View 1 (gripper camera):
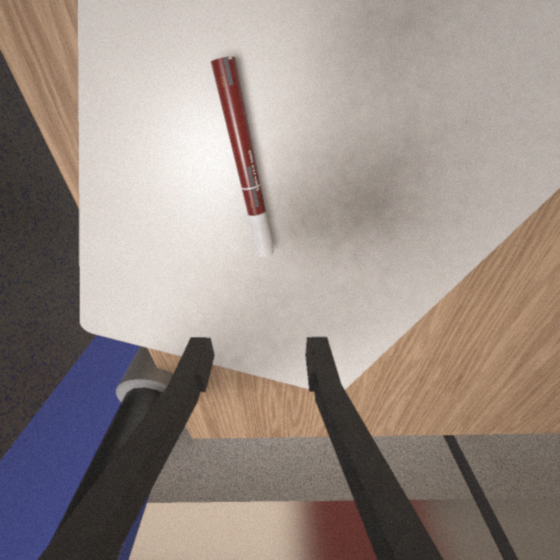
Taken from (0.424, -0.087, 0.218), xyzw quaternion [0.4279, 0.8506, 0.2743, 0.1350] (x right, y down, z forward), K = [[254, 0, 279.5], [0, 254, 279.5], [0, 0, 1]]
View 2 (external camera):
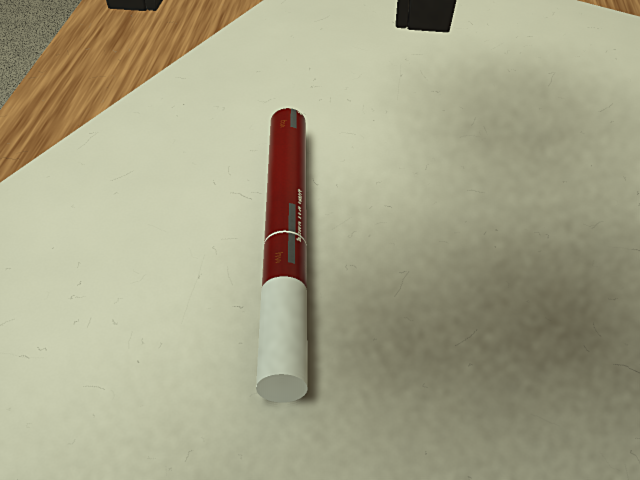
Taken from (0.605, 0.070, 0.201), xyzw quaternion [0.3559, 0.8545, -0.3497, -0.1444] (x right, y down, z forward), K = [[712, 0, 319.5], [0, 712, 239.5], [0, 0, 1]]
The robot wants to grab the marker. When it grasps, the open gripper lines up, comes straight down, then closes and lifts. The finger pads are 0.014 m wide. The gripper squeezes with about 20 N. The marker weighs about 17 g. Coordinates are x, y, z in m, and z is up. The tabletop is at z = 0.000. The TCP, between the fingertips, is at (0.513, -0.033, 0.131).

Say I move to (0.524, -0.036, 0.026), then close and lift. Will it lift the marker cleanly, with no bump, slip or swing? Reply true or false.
false
